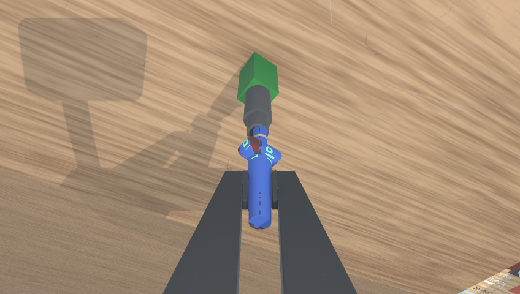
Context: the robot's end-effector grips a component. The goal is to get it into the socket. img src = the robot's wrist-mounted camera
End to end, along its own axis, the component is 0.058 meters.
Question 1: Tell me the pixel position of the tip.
(259, 131)

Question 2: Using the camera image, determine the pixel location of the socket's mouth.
(257, 133)

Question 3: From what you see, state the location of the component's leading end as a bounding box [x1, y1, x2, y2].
[252, 125, 267, 136]

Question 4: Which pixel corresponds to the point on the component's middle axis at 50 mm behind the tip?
(259, 205)

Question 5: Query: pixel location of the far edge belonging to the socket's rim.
(257, 139)

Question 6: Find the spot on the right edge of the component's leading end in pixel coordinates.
(267, 131)

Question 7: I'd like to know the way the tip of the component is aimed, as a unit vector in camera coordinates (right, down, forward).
[0.00, -0.65, 0.76]

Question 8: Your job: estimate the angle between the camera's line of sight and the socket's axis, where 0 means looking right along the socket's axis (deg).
38.5 deg

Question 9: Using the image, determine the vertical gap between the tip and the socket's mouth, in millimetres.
0.1 mm

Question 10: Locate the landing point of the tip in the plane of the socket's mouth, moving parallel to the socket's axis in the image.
(259, 131)

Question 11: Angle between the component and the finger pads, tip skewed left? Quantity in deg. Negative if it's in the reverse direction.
0.0

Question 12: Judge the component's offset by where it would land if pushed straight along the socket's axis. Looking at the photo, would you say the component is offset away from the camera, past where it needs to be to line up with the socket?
No

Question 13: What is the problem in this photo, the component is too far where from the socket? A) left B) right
B

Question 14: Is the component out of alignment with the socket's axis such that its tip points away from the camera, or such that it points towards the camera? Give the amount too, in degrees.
0.0 deg
